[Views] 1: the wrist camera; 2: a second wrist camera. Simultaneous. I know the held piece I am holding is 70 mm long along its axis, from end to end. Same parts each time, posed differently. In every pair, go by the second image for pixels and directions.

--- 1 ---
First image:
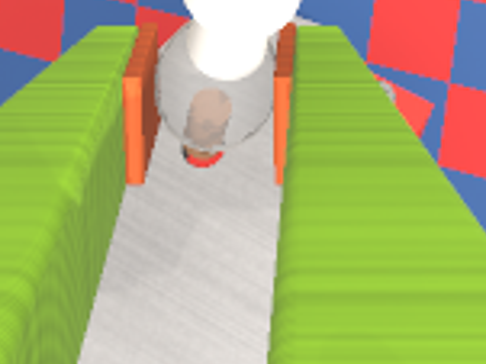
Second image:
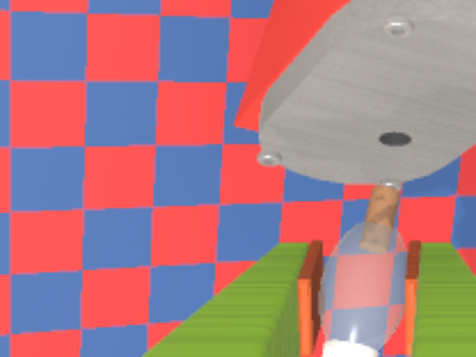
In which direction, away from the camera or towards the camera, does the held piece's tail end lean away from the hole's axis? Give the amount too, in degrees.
2° away

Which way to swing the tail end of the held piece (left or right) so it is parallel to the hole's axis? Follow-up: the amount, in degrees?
10° right

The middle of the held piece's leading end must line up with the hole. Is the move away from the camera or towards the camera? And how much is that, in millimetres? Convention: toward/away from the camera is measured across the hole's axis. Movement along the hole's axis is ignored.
3.9 mm away

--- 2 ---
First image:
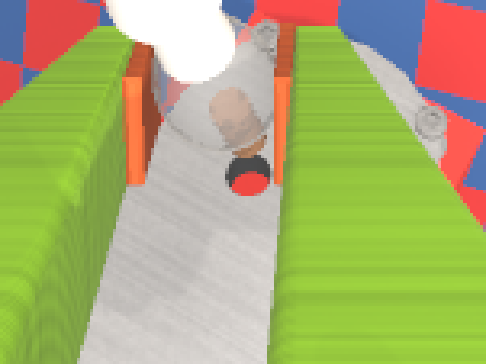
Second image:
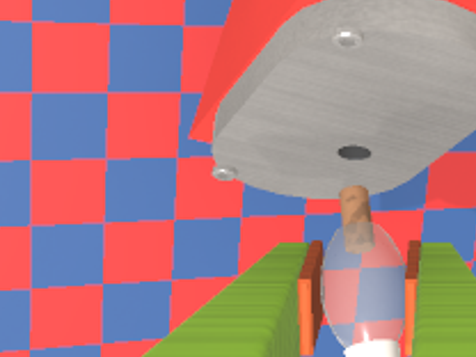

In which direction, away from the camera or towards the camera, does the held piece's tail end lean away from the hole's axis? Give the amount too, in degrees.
1° towards

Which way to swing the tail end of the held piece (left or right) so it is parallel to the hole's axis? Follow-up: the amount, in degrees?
9° left

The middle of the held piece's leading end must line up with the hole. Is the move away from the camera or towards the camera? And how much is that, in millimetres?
2.2 mm towards

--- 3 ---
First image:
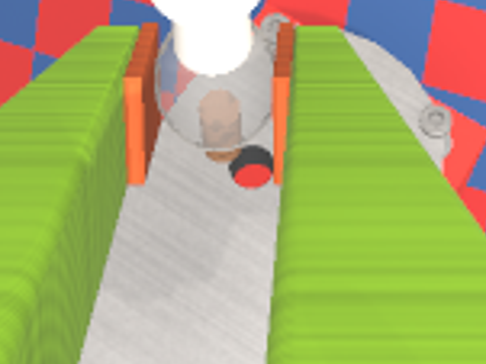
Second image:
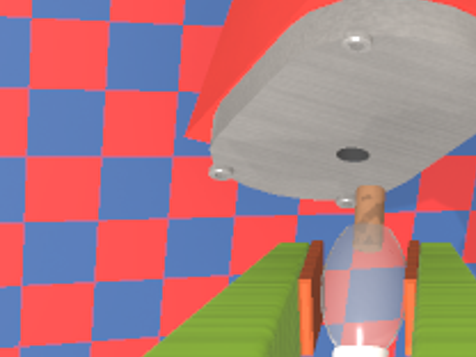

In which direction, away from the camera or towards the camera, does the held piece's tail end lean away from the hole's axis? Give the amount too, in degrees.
3° away

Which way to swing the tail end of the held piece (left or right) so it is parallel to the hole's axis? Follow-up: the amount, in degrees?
1° right

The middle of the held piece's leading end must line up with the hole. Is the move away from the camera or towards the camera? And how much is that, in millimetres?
0.1 mm towards

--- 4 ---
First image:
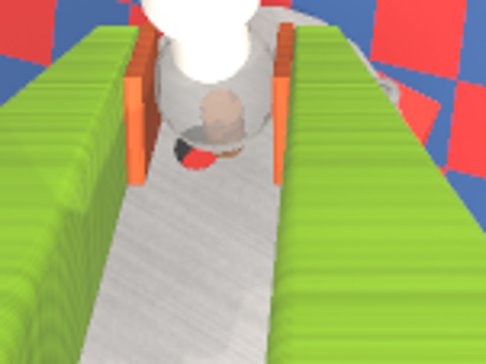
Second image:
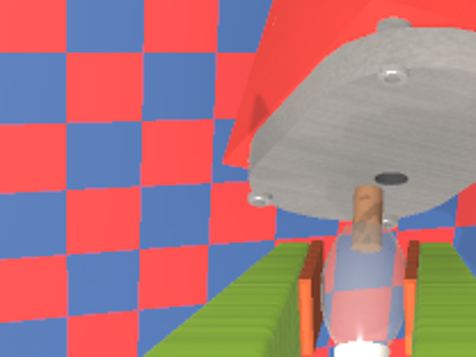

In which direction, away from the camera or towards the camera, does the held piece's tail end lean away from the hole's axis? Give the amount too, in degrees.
1° towards

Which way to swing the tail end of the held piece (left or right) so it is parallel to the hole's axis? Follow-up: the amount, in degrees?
1° right

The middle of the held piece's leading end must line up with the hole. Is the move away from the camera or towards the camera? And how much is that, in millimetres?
0.4 mm towards

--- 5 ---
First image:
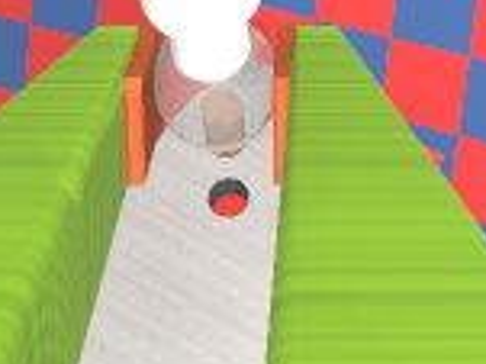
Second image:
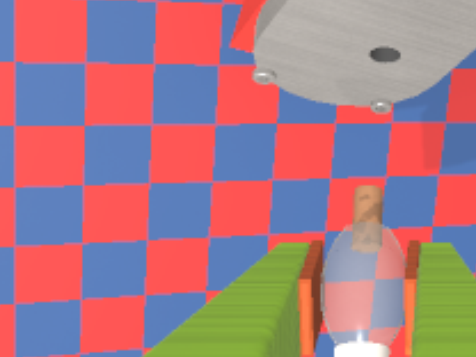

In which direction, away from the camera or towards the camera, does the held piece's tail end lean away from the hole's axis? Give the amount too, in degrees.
0°

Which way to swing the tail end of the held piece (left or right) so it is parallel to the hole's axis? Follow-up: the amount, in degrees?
0°

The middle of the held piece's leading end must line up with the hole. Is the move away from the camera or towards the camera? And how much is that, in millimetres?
2.7 mm away

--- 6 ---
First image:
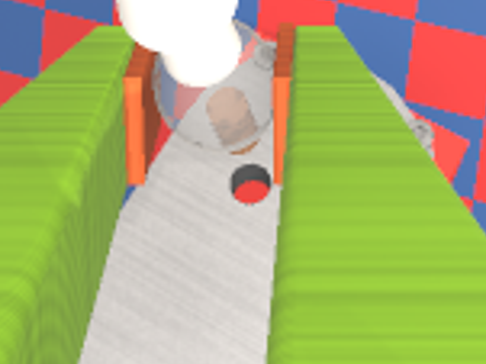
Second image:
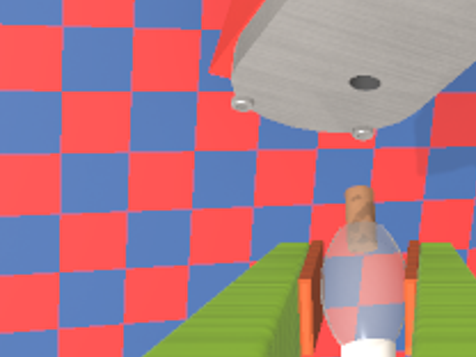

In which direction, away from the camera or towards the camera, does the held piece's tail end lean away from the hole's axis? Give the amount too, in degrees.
3° towards

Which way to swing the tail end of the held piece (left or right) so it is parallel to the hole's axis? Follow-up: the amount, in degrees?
5° left

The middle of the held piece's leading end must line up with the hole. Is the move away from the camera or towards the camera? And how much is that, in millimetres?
2.2 mm away
